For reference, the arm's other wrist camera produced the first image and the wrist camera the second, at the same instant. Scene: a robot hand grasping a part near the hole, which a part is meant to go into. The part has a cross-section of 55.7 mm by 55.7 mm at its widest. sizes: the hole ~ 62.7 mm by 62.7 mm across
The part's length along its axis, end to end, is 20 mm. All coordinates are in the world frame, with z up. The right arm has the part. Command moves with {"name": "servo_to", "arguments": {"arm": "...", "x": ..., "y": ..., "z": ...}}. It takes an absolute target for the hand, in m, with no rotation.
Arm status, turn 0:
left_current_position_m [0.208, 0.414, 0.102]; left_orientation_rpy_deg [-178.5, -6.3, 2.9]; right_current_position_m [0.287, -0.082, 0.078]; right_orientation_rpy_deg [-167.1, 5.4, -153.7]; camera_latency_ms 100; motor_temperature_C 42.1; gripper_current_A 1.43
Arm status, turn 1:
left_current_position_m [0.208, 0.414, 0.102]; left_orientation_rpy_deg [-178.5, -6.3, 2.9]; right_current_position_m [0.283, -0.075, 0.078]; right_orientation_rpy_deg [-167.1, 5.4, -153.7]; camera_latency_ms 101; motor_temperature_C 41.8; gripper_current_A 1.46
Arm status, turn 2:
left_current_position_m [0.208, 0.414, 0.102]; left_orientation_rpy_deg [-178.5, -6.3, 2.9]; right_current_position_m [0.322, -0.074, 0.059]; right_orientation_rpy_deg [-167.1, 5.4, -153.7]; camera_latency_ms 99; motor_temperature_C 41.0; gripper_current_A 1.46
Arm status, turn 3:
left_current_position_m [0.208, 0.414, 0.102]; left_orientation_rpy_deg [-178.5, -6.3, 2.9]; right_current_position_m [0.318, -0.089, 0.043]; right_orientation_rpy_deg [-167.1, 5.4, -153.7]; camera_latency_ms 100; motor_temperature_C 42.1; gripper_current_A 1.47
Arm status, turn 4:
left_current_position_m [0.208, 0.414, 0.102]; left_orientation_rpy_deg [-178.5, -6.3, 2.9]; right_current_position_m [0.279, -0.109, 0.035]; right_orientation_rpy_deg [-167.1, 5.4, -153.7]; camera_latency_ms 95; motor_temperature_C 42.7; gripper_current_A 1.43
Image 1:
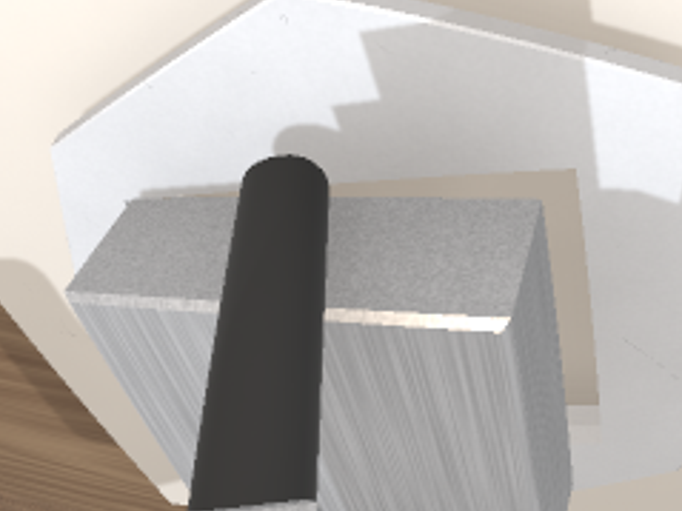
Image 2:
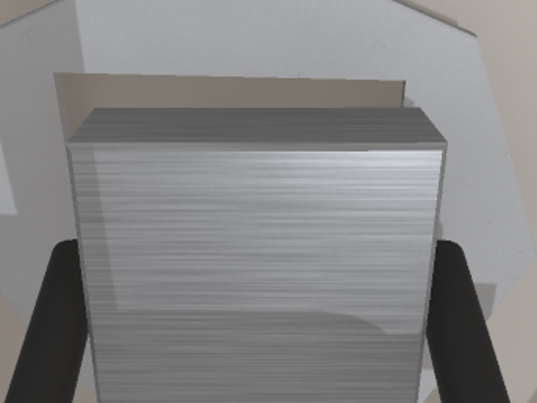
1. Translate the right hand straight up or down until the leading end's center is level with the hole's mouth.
{"name": "servo_to", "arguments": {"arm": "right", "x": 0.279, "y": -0.109, "z": 0.028}}
